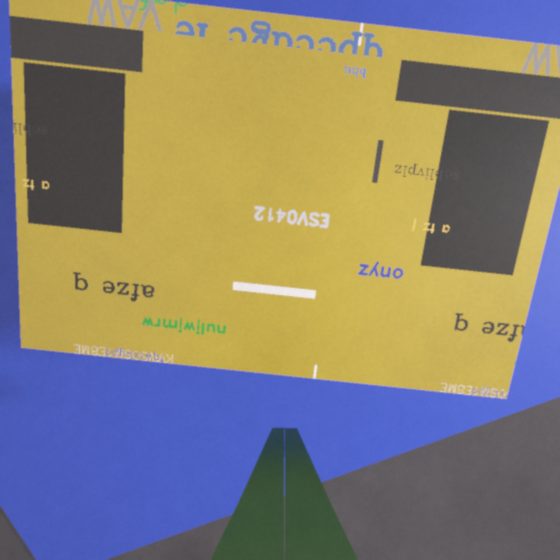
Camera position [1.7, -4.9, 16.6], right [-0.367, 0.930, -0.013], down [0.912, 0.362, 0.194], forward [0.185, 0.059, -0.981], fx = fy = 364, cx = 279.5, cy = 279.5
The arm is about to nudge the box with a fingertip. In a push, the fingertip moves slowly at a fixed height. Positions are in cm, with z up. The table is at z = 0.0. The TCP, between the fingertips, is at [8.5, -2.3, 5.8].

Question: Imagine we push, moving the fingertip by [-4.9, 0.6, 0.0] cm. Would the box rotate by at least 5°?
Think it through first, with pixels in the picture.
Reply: The push goes from [284, 433] to [362, 307].
In the picture, it goes mostly up.
The center of mass is at [283, 210].
The push's line passes right of the center of mass.
Pushing up, right of the center of mass, turns it counterclockwise.
Answer: Yes.

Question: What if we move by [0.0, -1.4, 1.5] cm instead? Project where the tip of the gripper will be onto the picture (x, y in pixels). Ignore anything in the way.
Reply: [238, 448]

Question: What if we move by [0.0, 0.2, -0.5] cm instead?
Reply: [291, 426]
